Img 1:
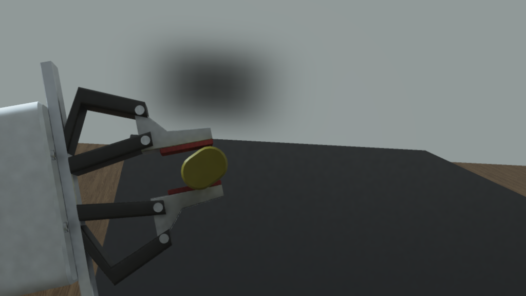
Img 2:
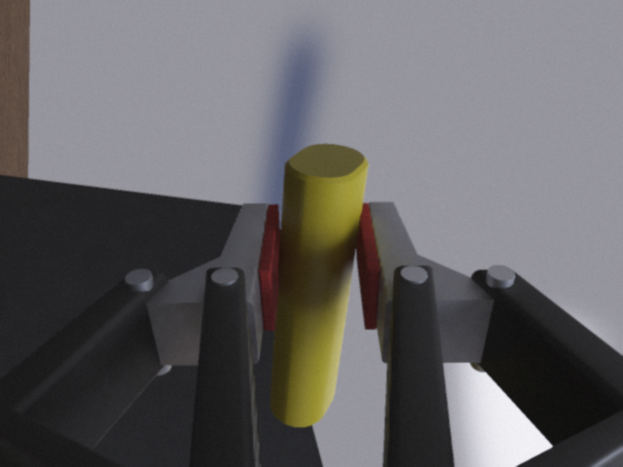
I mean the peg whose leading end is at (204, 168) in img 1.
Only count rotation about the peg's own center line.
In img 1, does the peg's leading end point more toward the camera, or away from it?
toward

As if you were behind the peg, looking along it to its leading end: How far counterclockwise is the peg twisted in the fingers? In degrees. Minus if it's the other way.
-24.3
